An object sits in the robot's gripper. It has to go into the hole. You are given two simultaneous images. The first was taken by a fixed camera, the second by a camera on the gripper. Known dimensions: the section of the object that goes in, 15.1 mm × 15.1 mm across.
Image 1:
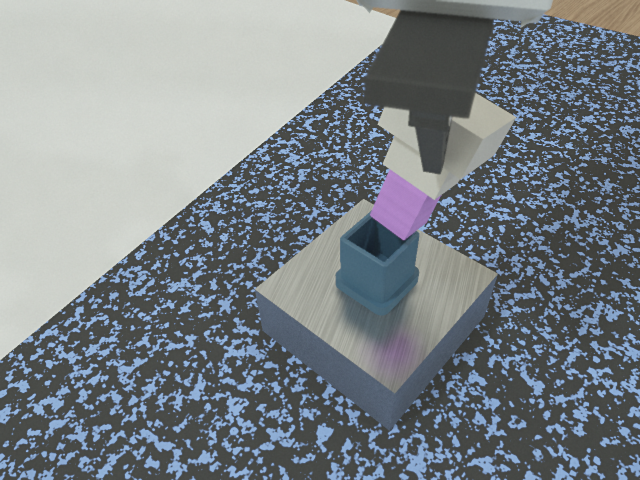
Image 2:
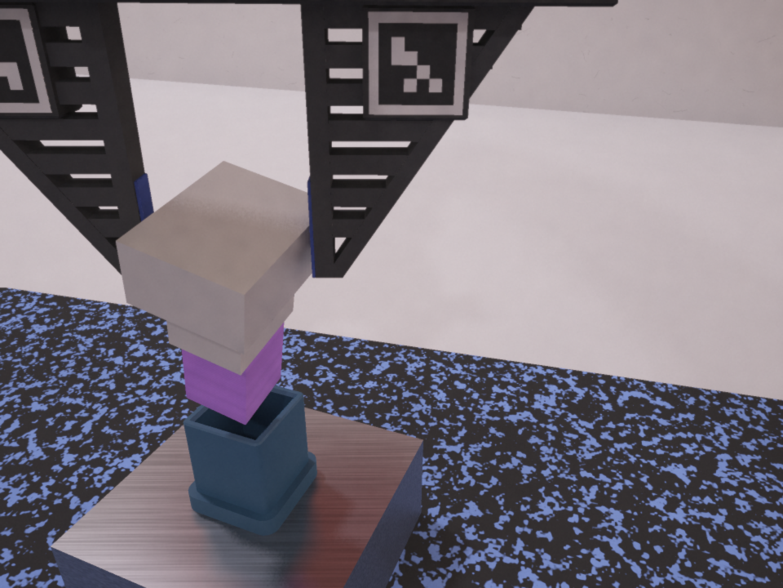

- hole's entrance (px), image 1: (379, 235)
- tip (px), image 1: (397, 220)
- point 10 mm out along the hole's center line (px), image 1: (381, 216)
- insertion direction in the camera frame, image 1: [0.03, 0.68, 0.73]
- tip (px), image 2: (234, 389)
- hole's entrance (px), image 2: (245, 406)
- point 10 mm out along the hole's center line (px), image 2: (240, 373)
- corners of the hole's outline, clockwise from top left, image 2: (193, 419), (236, 379), (293, 395), (255, 437)
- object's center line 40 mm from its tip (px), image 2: (233, 254)
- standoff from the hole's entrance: 9.7 mm
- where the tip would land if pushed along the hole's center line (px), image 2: (239, 422)
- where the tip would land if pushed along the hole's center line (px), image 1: (395, 239)
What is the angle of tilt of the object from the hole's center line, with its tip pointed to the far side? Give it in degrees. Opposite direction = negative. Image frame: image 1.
-7
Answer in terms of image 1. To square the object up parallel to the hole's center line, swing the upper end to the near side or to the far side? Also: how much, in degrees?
near side, 7°
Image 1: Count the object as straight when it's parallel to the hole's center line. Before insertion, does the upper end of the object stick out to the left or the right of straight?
right
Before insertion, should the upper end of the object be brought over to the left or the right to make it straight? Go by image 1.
left
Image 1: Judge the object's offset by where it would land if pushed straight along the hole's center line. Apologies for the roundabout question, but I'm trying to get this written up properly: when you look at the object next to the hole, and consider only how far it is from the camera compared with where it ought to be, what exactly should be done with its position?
Move it farther from the camera
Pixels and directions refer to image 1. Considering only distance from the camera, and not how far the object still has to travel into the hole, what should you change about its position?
Move it farther from the camera
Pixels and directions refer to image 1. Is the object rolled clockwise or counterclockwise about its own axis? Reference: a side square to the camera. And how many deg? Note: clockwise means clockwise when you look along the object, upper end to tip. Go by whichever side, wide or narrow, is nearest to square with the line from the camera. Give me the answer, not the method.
clockwise, 18°
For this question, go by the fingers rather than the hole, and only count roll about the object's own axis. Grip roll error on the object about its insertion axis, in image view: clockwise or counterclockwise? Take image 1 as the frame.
clockwise
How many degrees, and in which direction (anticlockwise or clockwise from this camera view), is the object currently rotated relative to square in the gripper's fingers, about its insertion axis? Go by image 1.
23°, clockwise
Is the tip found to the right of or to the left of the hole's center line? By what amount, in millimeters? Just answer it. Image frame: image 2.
left, 1.7 mm
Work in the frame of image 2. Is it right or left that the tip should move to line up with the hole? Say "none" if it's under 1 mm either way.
right
